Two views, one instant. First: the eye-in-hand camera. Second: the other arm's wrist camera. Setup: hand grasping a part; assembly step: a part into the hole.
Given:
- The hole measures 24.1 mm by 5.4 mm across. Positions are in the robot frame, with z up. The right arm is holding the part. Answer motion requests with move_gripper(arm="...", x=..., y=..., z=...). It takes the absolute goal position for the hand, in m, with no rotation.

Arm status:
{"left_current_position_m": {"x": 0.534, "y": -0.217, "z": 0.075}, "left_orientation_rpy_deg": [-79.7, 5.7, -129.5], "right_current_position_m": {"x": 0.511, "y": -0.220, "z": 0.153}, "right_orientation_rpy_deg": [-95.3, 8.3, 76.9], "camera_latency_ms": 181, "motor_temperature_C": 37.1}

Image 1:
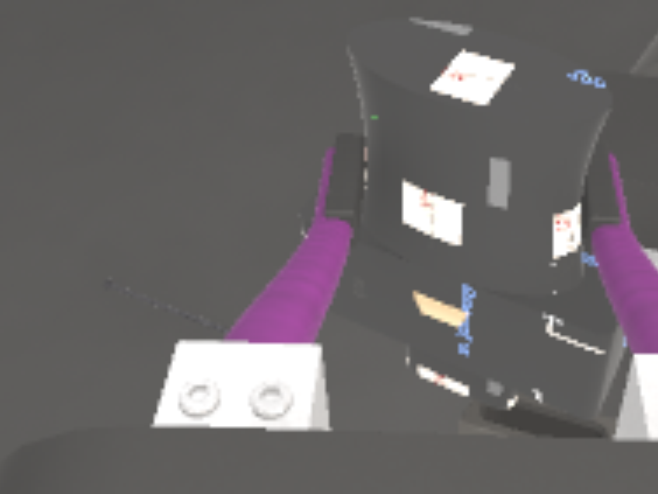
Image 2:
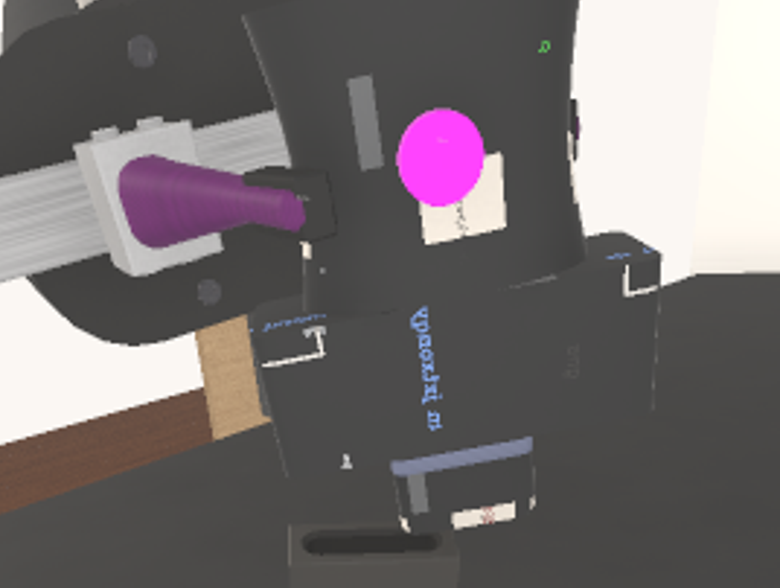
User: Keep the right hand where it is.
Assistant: move_gripper(arm="right", x=0.511, y=-0.220, z=0.153)
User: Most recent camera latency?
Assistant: 181 ms
